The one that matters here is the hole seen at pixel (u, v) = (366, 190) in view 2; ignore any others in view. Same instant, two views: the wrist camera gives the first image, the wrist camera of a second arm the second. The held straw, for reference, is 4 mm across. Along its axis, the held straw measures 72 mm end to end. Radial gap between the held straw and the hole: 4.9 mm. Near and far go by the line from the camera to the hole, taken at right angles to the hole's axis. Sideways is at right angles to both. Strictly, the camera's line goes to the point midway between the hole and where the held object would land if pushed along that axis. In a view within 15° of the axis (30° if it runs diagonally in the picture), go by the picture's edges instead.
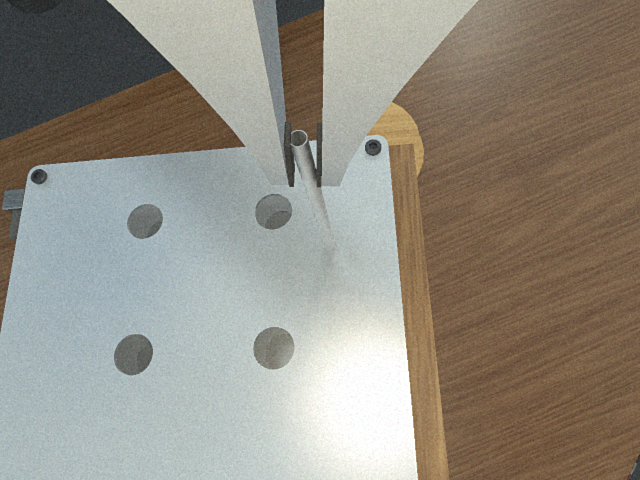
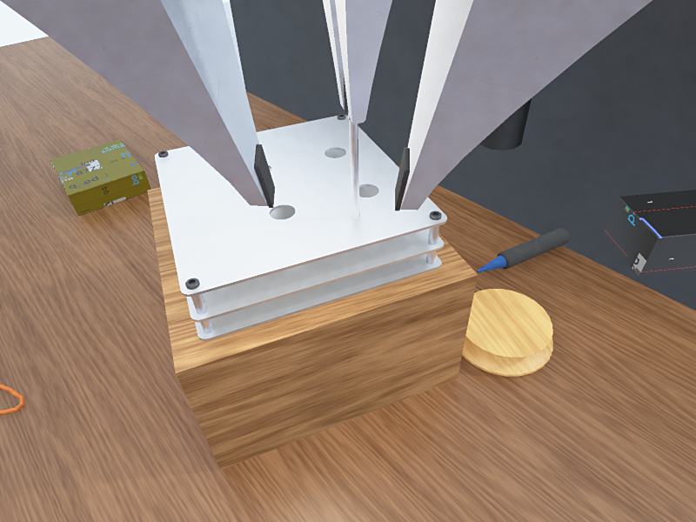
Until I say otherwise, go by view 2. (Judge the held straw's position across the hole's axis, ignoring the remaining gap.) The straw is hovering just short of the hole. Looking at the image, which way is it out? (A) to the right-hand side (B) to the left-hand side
B

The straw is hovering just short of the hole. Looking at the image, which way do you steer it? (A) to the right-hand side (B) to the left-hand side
A

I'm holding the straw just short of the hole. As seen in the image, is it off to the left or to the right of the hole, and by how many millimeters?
To the left, 6 mm

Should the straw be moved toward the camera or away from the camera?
away from the camera
